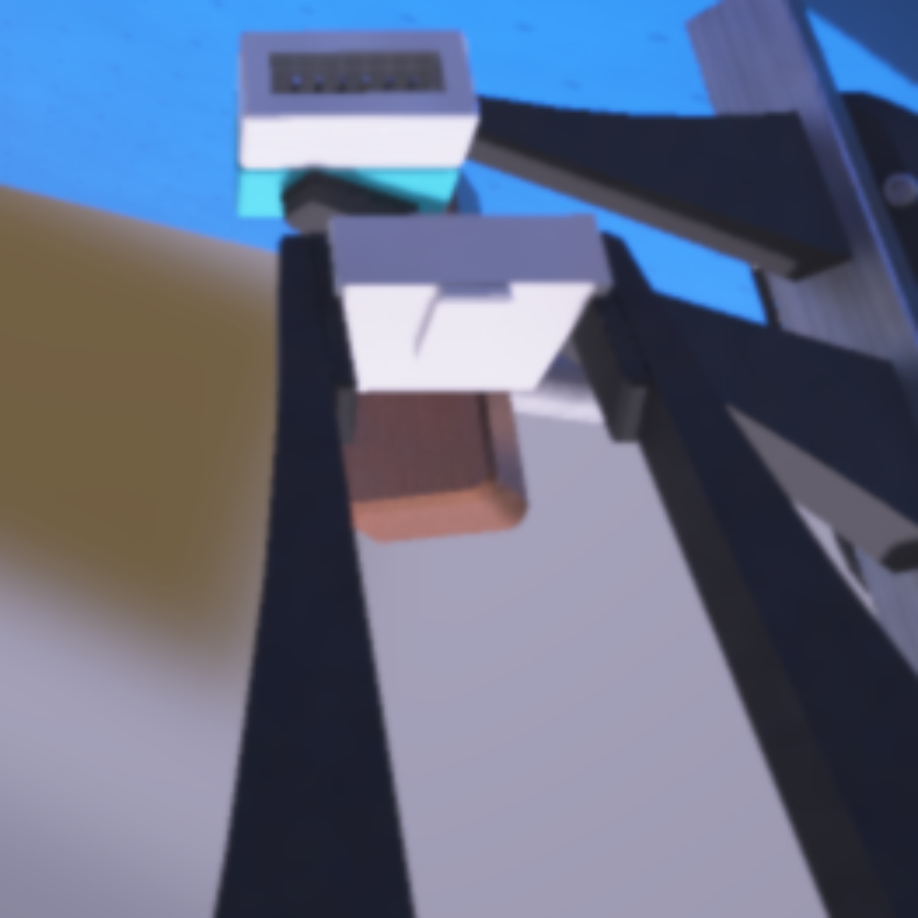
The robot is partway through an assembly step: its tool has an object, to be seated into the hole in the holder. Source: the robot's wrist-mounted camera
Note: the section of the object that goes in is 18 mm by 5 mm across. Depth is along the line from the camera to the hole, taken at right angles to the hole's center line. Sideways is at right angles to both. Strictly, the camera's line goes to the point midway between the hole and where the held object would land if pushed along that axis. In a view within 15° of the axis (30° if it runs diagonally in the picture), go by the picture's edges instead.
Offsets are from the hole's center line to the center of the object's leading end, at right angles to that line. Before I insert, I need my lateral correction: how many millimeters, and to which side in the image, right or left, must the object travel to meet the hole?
13.0 mm, left

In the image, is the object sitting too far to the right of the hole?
Yes

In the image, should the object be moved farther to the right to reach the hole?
No

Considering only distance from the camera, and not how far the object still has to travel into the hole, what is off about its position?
It is too close to the camera

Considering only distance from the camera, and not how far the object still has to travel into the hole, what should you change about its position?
Move it farther from the camera
